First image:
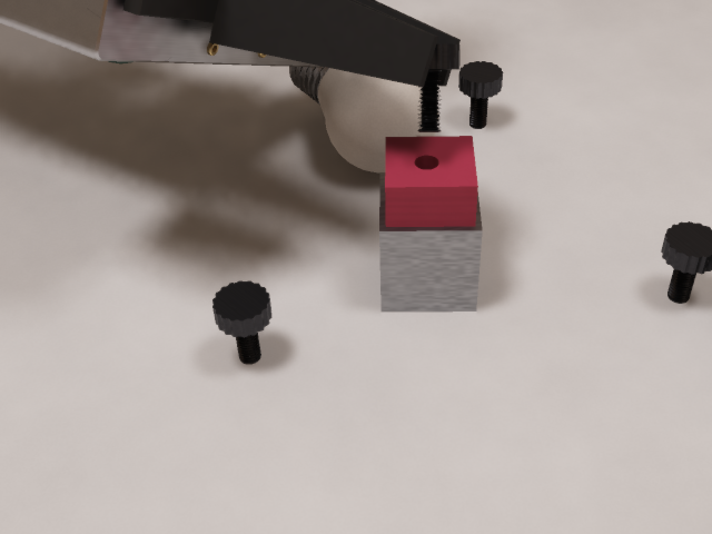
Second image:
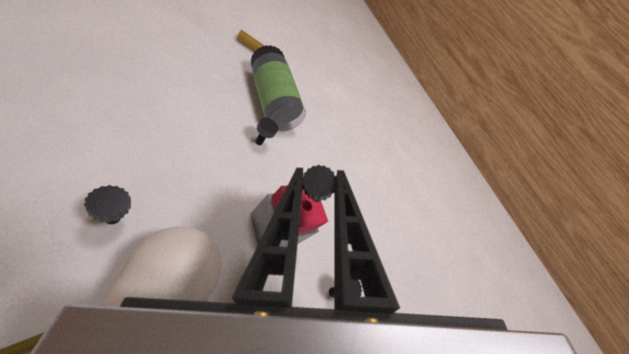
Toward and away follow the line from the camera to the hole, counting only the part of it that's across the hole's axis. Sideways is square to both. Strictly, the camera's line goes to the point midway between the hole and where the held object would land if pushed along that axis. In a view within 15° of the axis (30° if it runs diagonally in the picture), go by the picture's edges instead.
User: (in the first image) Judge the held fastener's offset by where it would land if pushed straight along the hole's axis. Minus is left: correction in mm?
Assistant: -1 mm

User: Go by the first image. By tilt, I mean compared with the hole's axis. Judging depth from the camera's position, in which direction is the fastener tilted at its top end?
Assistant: Away from the camera's position
